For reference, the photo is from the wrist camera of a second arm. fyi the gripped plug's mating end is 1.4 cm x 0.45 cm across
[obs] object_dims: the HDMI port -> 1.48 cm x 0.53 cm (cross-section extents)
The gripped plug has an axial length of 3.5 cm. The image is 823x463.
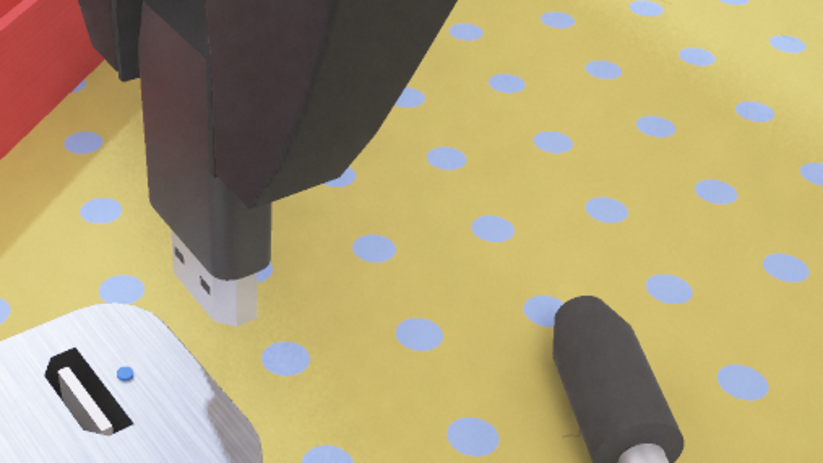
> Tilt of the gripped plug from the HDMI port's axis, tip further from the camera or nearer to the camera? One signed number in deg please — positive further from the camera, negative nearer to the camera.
0.0
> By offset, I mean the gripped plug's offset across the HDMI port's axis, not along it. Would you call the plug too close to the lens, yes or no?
No
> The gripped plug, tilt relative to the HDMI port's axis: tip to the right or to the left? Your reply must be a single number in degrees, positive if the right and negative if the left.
0.0
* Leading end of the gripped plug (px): (210, 291)
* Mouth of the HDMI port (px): (83, 393)
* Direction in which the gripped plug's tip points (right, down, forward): [0.00, 0.73, 0.68]
